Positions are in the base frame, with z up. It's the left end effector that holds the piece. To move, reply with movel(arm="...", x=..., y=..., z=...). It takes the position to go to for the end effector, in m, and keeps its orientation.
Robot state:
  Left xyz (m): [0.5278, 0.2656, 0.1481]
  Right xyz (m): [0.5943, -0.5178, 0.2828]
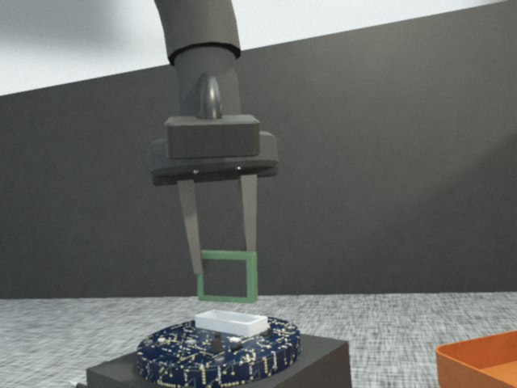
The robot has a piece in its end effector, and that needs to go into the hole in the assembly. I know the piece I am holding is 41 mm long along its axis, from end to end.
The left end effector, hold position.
movel(arm="left", x=0.5278, y=0.2656, z=0.1481)
